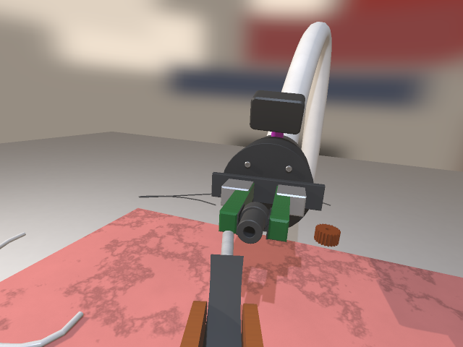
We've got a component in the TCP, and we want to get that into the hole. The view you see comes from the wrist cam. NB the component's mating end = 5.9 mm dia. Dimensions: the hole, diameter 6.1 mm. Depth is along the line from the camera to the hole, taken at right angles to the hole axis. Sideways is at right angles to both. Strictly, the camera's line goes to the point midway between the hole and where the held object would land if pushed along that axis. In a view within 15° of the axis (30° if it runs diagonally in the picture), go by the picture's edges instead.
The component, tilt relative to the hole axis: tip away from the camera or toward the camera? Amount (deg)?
toward, 20.8°

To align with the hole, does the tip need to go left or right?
right

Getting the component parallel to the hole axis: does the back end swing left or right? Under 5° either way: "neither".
left

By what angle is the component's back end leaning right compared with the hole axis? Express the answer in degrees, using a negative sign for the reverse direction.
19.1
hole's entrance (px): (249, 232)
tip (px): (228, 233)
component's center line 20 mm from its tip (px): (226, 269)
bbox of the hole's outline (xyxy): [243, 226, 254, 237]
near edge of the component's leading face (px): (230, 230)
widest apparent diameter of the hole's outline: 12 px
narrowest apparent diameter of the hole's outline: 10 px
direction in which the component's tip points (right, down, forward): [0.01, -0.64, 0.77]
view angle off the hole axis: 28.5°
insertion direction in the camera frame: [0.21, -0.24, 0.95]
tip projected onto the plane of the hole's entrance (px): (230, 230)
